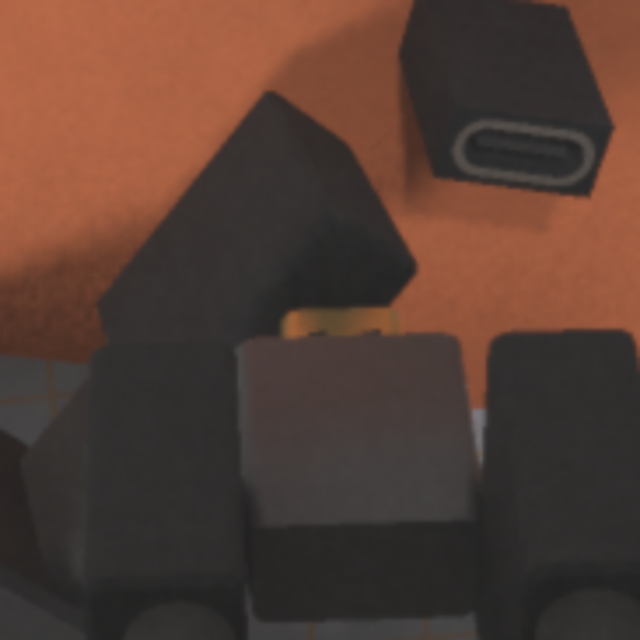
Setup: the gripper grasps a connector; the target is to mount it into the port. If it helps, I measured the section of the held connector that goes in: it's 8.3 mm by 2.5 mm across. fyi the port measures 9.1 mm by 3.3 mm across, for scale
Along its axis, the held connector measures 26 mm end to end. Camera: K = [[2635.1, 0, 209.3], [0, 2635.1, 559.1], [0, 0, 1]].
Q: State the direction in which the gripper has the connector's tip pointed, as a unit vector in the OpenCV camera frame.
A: [-0.02, -0.65, 0.76]

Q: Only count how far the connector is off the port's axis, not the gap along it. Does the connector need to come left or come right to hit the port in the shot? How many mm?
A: Right, 15.3 mm

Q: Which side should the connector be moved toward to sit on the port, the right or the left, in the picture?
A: right

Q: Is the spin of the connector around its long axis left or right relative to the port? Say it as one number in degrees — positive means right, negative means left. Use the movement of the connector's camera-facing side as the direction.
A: -14

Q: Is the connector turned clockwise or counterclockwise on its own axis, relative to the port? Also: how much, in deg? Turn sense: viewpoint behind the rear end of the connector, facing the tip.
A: counterclockwise, 14°

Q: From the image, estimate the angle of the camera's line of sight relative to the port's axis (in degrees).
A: 34°

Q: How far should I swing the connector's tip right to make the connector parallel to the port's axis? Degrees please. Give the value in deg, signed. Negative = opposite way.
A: -4

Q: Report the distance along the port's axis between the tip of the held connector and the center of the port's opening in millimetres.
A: 12.6 mm

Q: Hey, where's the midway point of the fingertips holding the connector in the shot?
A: (360, 488)

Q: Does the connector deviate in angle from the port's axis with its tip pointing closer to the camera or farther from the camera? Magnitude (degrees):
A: farther, 1°

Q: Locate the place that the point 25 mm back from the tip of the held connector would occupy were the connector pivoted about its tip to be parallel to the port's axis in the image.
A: (394, 559)

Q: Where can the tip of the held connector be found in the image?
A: (341, 321)

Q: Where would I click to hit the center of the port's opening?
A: (523, 152)

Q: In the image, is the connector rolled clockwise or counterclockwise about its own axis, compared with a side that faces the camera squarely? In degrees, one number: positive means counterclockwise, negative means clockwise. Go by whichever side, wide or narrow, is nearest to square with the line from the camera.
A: -5
